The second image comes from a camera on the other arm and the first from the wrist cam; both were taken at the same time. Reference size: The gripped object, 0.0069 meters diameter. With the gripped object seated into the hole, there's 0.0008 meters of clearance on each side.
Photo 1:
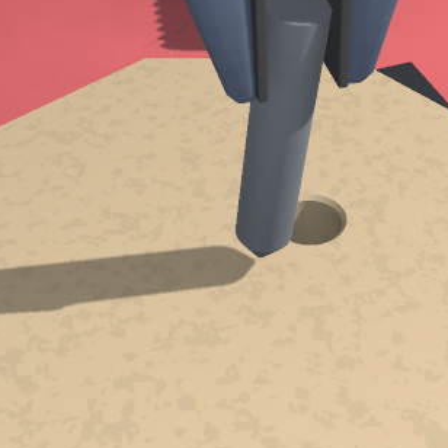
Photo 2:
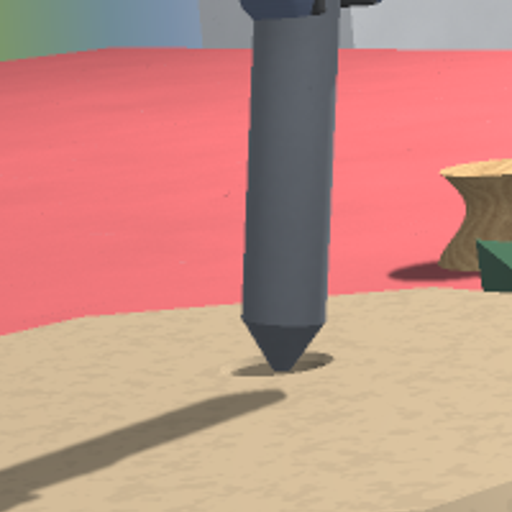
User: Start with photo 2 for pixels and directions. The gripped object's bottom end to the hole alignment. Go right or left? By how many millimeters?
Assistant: 0.3 mm left
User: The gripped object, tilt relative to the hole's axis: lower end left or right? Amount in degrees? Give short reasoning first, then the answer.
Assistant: Lower end at (281, 369)
20 mm back along its center line: (292, 125)
If it were straight, that would be at (257, 126)
The difference has a component of 34.9 px right
At about 12.42 px/mm, that's 34.9 / 12.42 = 2.8 mm
Its top leans asin(2.8 / 20) = 8° that way, so its lower end points left
So: 8° left
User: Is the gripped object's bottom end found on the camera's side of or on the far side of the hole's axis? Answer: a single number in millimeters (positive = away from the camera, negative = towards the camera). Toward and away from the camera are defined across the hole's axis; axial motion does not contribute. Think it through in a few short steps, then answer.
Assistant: Photo 2: lower end at (281, 369), hole at (276, 364)
Photo 1: lower end at (260, 253), hole at (309, 218)
Let g be the gap along the axis, d the offset away from photo 2's camera, and s the offset to the right in photo 2
s ≈ 0.3 mm
In photo 2 it looks -0.5 mm out along the axis: 0.98 g + 0.19 d = -0.5
In photo 1 it looks -6.1 mm across the axis (right is positive): 0.64 d + 0.77 s = -6.1
Solving: g = 1.4 mm, d = -9.9 mm
So: -9.9
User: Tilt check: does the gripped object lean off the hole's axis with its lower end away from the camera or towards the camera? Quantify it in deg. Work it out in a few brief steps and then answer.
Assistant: If it were straight, the gripped object would be seen about 79° from end-on
It's seen about 80° from end-on
Its top leans 80 - 79 = 1° away from the camera, so its lower end points towards the camera
So: 1° towards
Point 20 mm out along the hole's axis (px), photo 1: (311, 96)
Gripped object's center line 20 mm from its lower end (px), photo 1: (277, 135)
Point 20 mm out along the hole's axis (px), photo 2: (253, 132)
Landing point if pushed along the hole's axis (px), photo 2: (283, 386)
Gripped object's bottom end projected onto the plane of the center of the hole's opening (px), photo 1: (260, 261)
